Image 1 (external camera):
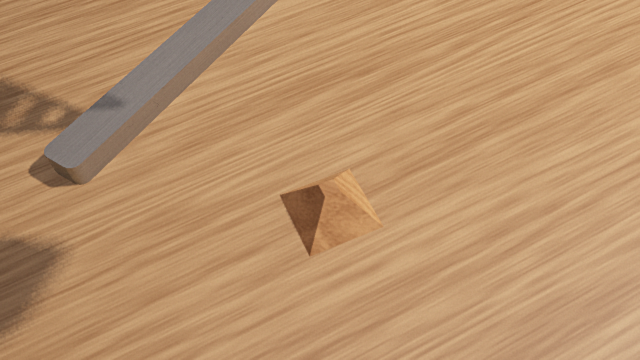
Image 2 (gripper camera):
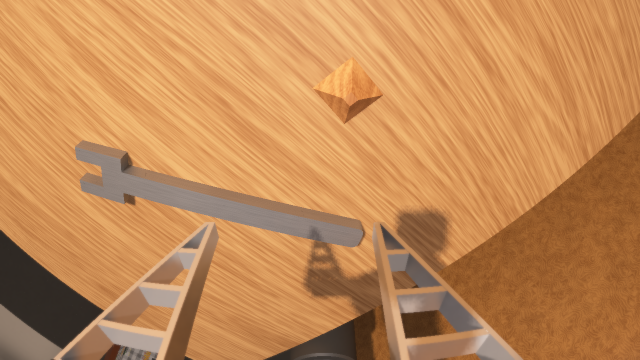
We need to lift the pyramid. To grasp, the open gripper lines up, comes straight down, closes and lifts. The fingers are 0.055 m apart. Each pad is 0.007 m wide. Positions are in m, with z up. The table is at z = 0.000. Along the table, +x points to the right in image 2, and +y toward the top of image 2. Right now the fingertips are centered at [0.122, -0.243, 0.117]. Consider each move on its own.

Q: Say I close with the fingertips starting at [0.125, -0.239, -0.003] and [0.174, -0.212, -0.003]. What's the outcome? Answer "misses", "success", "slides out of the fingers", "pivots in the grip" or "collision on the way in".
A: collision on the way in

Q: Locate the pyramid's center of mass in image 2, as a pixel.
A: [349, 93]

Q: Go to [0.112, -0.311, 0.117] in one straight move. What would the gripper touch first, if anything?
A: Nothing

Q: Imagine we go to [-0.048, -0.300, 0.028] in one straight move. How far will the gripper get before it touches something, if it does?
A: All the way
